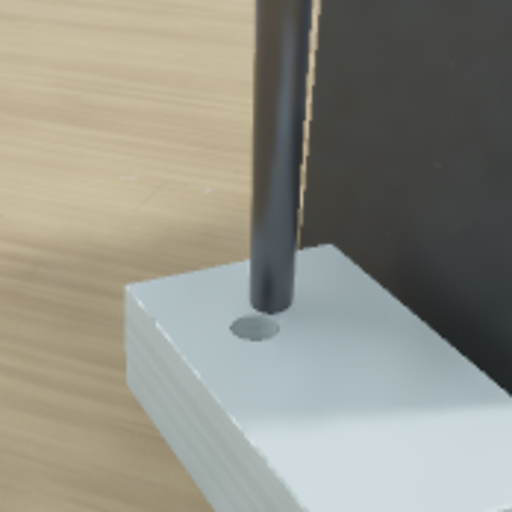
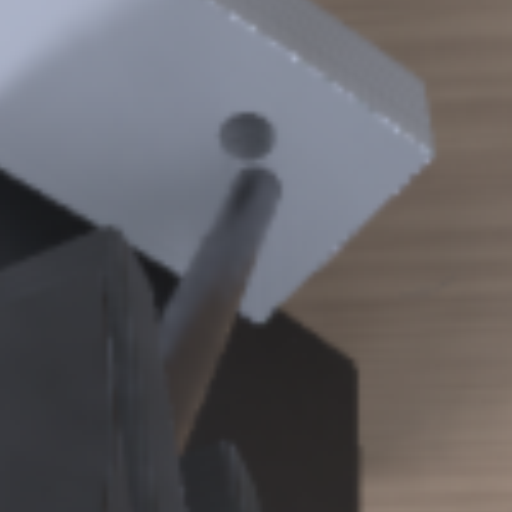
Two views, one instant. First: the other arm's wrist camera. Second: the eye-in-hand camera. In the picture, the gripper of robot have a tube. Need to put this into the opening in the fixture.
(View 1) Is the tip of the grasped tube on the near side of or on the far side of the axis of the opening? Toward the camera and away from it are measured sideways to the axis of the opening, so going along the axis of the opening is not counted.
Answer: far side
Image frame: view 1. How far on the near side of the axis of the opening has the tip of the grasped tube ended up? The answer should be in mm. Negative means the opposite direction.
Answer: -7.6
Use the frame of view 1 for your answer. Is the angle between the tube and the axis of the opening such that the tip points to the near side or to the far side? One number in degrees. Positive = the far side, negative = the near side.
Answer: 18
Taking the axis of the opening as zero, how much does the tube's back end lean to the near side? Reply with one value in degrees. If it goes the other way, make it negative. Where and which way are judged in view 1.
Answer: 18
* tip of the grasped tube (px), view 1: (271, 297)
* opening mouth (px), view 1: (254, 328)
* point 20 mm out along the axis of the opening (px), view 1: (262, 207)
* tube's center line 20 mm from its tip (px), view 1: (275, 202)
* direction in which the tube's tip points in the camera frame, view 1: [0.11, 0.56, 0.82]
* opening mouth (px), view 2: (247, 137)
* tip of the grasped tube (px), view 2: (256, 190)
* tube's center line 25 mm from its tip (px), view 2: (228, 253)
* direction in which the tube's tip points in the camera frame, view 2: [0.30, -0.48, 0.82]
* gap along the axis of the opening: 1.3 mm
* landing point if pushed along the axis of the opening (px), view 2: (256, 185)
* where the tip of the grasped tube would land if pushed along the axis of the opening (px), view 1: (270, 304)
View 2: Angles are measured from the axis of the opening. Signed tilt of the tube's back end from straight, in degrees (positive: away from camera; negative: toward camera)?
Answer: -17°
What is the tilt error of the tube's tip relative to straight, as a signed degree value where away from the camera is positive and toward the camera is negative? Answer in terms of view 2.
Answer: +17°
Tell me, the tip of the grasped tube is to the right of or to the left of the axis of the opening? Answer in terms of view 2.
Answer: right
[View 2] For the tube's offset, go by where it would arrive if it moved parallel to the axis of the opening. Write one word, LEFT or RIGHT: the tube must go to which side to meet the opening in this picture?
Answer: LEFT
